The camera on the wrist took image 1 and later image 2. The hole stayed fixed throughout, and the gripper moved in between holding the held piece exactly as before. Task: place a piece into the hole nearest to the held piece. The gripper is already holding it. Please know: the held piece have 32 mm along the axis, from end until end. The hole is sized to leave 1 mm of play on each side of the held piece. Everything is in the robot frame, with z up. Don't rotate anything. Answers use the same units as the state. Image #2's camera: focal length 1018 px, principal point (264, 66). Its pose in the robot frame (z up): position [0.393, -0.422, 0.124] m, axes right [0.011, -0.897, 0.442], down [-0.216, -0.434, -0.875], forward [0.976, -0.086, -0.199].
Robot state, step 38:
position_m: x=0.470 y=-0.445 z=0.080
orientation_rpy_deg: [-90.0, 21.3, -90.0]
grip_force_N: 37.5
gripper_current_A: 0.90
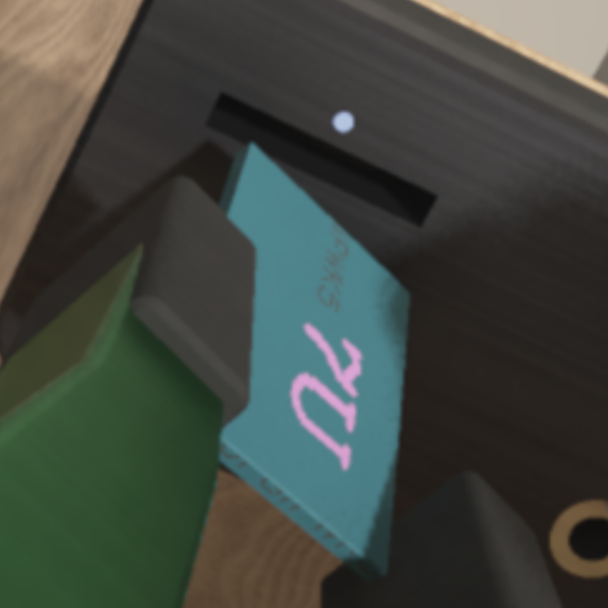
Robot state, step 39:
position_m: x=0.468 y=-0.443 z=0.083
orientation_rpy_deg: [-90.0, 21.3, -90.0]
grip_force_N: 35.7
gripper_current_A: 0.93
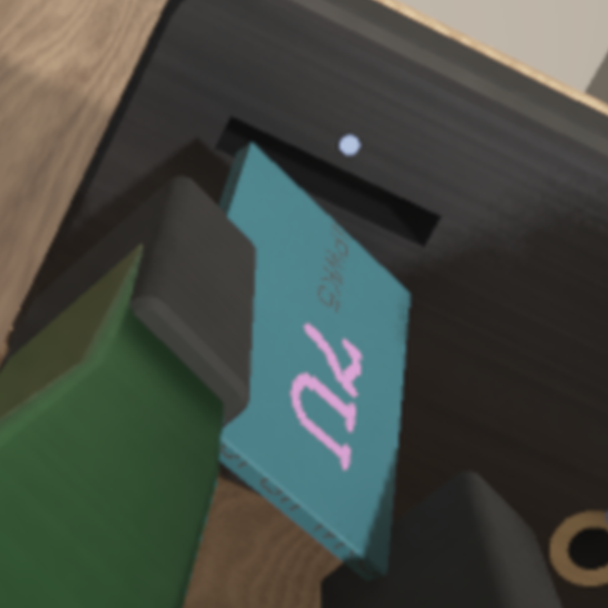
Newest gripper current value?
0.93 A

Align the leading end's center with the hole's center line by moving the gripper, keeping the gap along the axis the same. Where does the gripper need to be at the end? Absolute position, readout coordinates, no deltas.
x=0.468 y=-0.443 z=0.085

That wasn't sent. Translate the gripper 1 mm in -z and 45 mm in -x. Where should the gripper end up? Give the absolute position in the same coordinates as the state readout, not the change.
x=0.423 y=-0.443 z=0.082
